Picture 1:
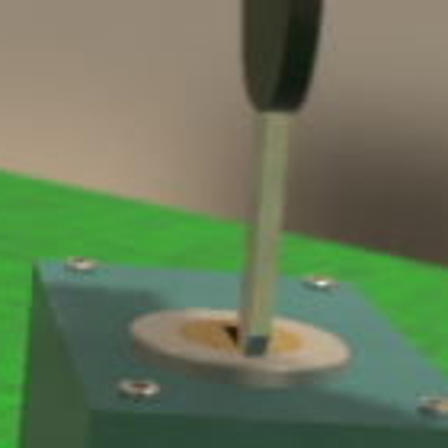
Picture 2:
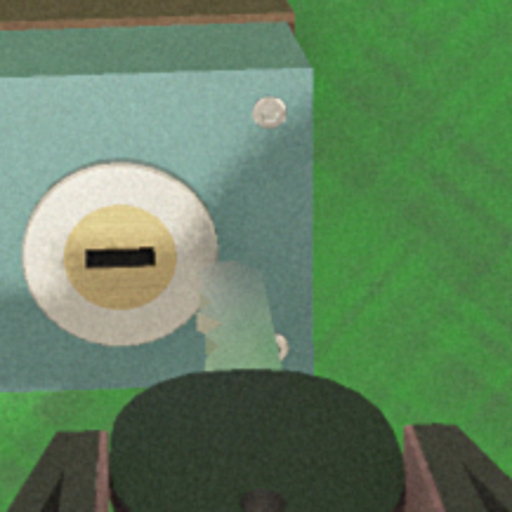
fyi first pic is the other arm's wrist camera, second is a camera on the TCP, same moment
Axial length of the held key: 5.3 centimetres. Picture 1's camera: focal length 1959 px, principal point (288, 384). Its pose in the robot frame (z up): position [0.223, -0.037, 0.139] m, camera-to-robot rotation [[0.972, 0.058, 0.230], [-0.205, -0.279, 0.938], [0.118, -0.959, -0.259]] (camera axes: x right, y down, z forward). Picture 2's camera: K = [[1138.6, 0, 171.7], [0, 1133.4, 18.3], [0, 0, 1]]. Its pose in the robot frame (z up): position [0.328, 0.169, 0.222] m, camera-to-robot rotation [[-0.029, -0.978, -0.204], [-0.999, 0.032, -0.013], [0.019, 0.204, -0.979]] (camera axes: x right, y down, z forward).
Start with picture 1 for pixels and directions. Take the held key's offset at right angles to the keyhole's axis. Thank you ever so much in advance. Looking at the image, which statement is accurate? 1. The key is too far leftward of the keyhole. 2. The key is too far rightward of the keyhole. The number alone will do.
2

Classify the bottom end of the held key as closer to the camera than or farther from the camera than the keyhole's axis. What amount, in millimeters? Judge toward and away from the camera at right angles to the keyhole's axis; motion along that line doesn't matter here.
Closer, 13 mm

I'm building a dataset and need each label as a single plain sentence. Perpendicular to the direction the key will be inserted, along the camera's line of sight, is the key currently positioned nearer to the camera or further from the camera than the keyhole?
It is positioned nearer to the camera.

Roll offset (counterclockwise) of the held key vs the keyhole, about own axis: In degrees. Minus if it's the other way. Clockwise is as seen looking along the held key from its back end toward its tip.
-1

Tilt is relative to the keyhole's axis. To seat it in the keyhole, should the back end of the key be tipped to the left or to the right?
right
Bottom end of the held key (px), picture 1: (251, 353)
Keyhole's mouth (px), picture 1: (240, 336)
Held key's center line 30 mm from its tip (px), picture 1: (274, 72)
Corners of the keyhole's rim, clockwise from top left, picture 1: (221, 325), (244, 327), (259, 347), (235, 345)
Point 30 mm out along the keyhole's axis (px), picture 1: (270, 72)
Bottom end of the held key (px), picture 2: (225, 269)
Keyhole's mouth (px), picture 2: (120, 257)
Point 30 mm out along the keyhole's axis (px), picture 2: (112, 378)
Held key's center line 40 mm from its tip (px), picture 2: (254, 465)
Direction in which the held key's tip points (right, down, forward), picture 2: [-0.02, -0.24, 0.97]
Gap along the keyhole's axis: 2 mm
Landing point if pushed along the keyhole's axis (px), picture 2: (224, 264)
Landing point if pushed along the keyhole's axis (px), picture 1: (249, 367)

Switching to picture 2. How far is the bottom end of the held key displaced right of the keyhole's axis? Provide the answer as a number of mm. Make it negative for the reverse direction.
13
